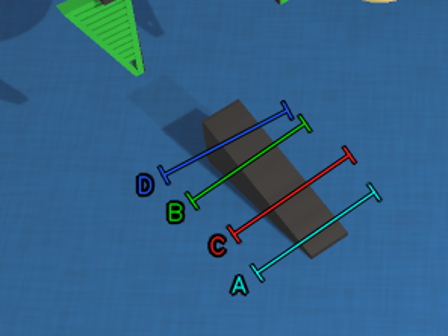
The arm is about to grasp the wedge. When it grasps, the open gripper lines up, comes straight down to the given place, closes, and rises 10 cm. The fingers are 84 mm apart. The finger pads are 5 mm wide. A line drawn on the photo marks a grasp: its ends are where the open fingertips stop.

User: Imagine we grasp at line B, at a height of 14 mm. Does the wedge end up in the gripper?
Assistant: Yes.
